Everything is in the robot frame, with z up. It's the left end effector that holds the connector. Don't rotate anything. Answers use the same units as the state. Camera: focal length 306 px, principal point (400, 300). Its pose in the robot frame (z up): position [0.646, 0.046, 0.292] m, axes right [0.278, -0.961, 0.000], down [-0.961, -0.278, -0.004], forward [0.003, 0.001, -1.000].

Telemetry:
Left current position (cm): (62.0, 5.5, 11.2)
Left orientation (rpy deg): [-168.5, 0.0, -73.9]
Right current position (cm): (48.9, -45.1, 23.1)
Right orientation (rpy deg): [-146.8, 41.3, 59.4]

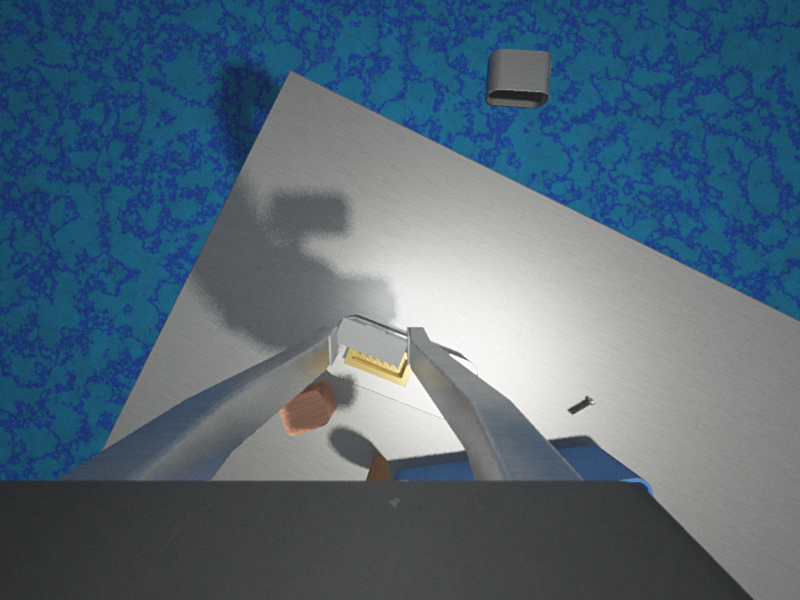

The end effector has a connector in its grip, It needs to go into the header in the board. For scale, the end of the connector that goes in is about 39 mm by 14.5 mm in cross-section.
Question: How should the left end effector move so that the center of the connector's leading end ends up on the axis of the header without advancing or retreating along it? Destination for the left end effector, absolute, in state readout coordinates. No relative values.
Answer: (60.3, 5.0, 11.2)
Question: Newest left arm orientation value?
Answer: [-168.5, 0.0, -73.9]
